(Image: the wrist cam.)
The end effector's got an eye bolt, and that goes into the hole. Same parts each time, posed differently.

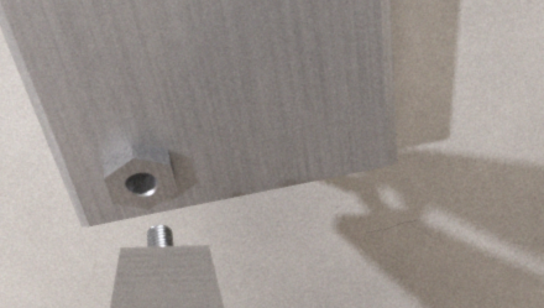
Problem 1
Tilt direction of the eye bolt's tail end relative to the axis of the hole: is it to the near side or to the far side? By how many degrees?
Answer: Near side, 5°

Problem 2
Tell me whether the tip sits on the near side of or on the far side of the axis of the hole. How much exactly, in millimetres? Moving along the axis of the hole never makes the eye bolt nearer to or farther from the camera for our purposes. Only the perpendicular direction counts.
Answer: Far side, 0.6 mm

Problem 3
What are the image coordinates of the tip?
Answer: (159, 233)

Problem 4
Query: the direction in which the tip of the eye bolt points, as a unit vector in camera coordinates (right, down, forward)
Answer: [-0.03, -0.57, 0.82]

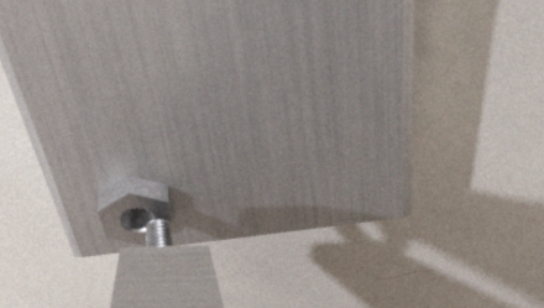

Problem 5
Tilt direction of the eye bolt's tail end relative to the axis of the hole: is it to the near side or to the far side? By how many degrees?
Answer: Far side, 1°

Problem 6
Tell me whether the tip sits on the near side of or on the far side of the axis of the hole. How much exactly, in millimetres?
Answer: Far side, 0.4 mm

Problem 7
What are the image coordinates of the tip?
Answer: (158, 226)

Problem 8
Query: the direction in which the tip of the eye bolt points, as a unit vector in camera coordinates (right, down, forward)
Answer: [-0.04, -0.64, 0.77]

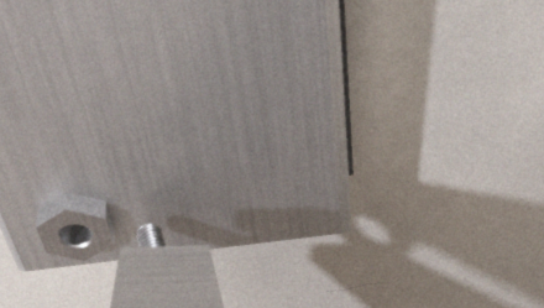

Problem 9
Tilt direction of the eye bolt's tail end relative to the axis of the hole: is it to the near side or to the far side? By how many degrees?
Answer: Near side, 4°

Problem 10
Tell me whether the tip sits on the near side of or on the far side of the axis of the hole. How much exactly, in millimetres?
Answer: Near side, 1.9 mm

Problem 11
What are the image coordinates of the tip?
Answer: (149, 232)

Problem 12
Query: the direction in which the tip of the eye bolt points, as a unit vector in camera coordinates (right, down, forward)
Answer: [-0.16, -0.58, 0.79]

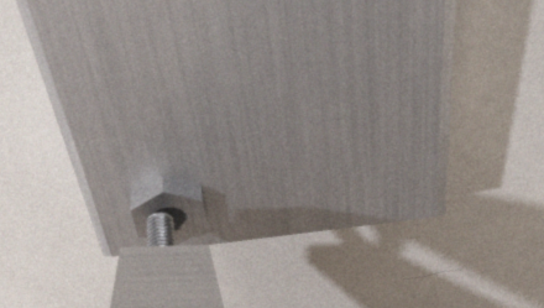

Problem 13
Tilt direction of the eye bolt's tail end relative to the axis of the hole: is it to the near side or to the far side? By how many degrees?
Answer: Far side, 7°

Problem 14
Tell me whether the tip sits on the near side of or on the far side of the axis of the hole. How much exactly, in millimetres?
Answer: Near side, 0.4 mm

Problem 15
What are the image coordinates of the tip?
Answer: (160, 219)

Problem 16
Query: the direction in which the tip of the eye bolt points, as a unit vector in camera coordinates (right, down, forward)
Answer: [-0.02, -0.72, 0.69]

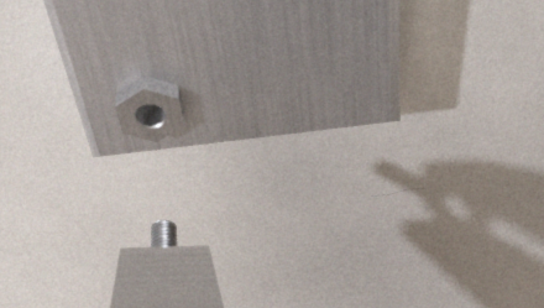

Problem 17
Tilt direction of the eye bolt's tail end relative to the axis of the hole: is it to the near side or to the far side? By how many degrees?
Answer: 0°

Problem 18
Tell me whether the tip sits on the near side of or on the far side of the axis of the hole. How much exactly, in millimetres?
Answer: Far side, 2.3 mm

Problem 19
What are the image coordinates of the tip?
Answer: (163, 227)

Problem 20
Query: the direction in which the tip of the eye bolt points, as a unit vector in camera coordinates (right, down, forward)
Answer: [0.02, -0.63, 0.77]

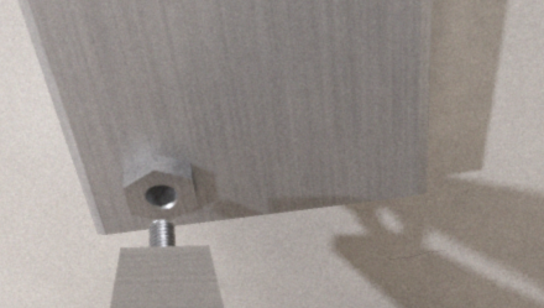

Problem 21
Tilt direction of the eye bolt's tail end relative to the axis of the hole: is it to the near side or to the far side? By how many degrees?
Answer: 0°

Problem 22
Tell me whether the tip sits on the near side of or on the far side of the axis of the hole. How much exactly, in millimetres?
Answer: 0.0 mm

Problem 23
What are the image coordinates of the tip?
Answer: (161, 227)

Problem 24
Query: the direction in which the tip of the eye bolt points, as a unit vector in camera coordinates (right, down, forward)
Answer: [0.00, -0.64, 0.77]

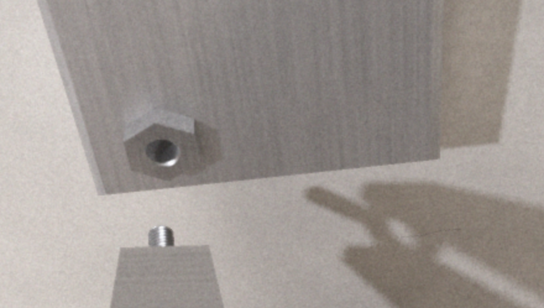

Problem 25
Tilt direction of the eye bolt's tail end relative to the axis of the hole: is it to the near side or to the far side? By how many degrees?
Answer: Near side, 4°

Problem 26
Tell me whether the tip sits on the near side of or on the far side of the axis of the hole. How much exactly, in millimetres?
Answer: Far side, 9.7 mm

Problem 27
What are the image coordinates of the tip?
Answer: (160, 234)

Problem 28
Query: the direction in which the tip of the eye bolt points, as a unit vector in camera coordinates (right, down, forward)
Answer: [-0.01, -0.56, 0.83]

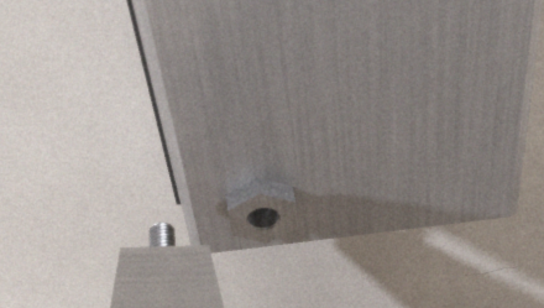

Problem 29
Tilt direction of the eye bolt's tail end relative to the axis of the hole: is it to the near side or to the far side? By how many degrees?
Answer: Near side, 3°

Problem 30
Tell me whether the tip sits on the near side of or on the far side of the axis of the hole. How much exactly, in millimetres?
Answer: Near side, 7.1 mm

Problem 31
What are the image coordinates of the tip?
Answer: (161, 230)

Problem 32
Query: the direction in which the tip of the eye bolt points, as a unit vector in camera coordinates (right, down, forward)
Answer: [0.00, -0.60, 0.80]
